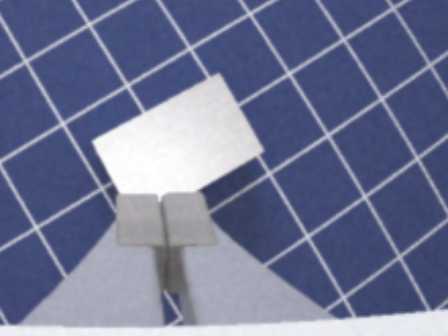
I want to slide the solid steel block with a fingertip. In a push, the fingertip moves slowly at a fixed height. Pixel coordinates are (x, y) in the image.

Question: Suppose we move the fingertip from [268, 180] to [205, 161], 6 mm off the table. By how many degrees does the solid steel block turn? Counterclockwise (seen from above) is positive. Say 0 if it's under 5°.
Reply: 13
